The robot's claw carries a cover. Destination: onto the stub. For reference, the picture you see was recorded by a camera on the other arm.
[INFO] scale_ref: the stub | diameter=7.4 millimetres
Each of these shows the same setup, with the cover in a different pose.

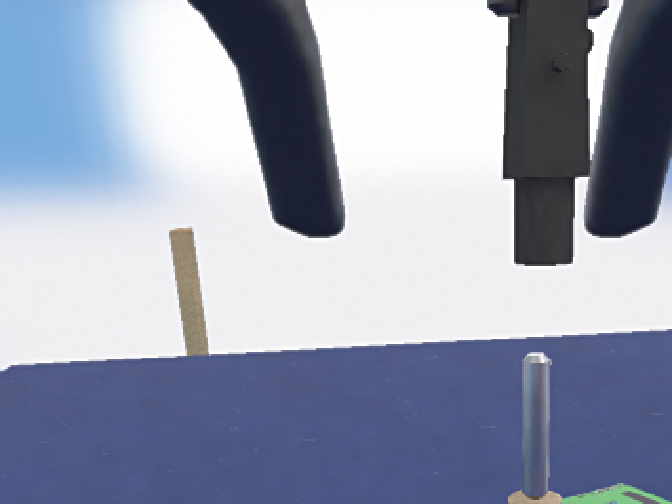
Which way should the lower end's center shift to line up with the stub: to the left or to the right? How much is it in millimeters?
1.5 mm left
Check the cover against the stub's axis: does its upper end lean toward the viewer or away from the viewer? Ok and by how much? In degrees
1 degree away
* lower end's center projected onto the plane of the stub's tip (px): (542, 357)

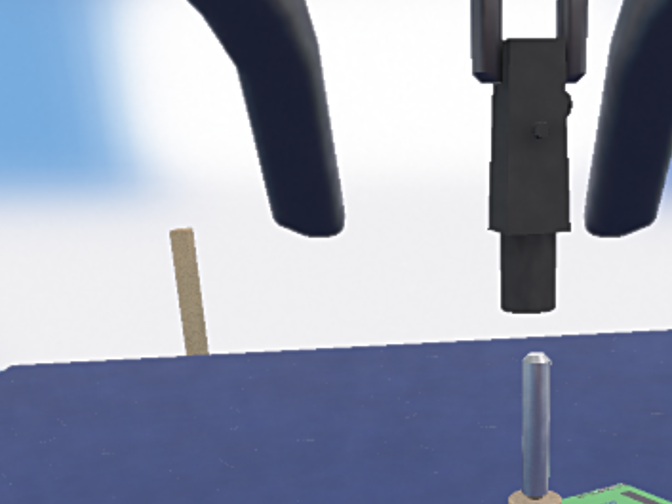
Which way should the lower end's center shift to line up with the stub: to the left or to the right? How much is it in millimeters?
2.3 mm right
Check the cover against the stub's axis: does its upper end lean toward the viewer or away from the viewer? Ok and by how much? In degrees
2 degrees toward
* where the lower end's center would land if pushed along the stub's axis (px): (527, 349)

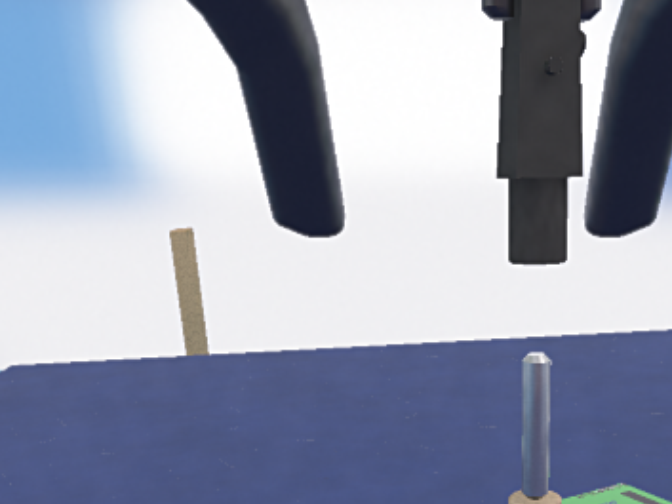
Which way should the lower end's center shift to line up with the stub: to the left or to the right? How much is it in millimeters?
0.0 mm
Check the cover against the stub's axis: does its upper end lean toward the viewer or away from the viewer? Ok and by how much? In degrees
0 degrees
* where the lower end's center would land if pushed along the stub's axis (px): (536, 354)

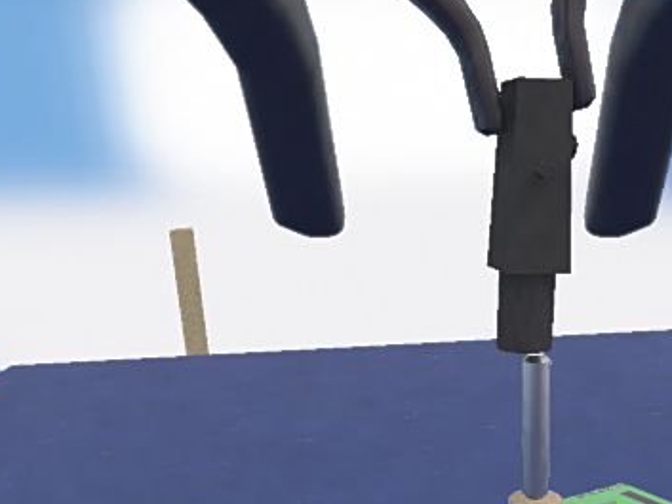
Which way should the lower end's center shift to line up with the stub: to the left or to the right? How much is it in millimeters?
3.3 mm right
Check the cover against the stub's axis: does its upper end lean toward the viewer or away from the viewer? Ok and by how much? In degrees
1 degree toward
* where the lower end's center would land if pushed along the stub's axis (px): (523, 354)

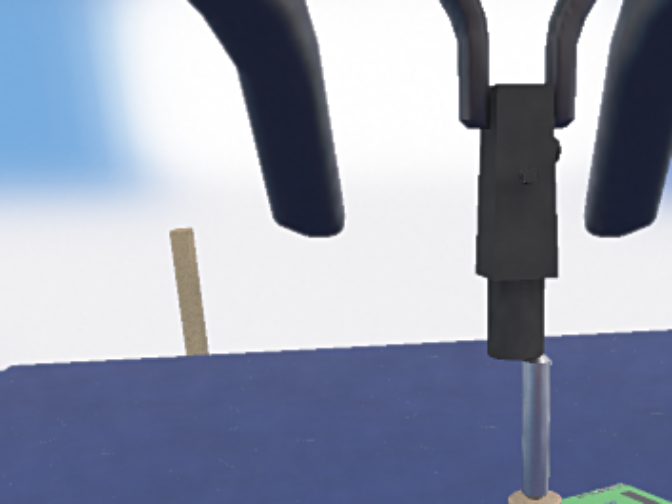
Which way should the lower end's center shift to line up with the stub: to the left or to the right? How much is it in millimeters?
5.5 mm right
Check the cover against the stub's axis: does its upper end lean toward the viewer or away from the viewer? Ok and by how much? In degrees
0 degrees
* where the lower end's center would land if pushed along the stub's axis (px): (515, 356)

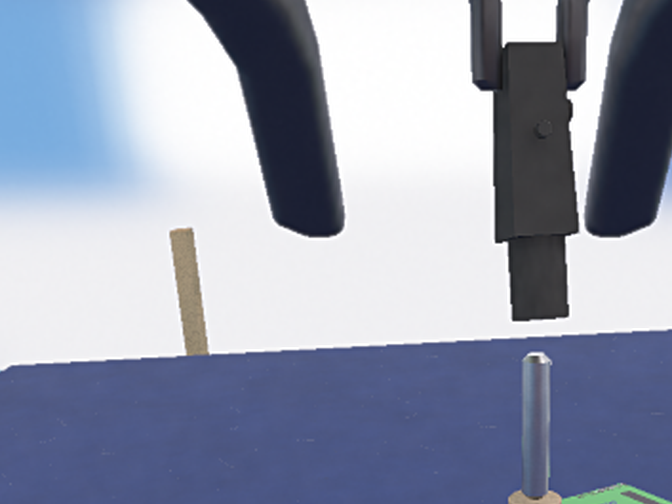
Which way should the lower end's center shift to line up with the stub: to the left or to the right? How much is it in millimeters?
0.9 mm left
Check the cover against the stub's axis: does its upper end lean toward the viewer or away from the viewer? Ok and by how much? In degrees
8 degrees away
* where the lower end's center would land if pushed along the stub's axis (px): (539, 356)

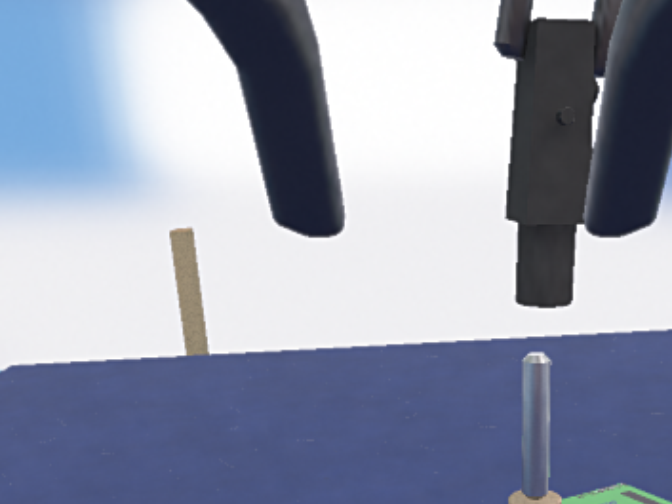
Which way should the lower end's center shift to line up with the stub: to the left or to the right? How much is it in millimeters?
1.7 mm left
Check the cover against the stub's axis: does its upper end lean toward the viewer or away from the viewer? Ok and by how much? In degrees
2 degrees toward
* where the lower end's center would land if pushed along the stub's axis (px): (542, 354)

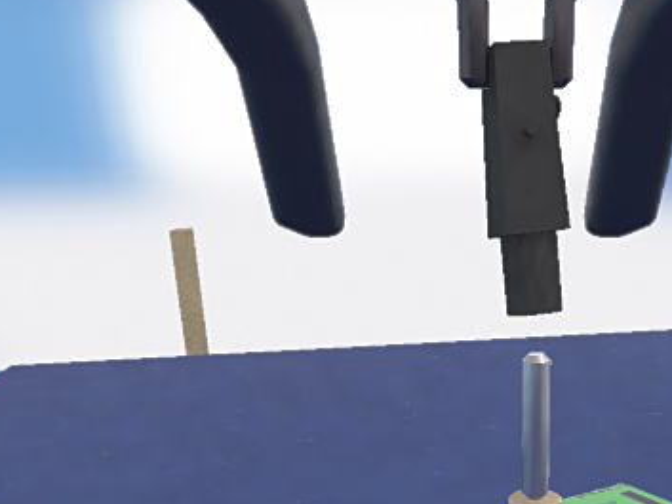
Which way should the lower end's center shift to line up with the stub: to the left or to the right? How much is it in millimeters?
0.6 mm right
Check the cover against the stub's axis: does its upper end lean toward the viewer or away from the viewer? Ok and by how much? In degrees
5 degrees away
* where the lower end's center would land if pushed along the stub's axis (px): (534, 352)
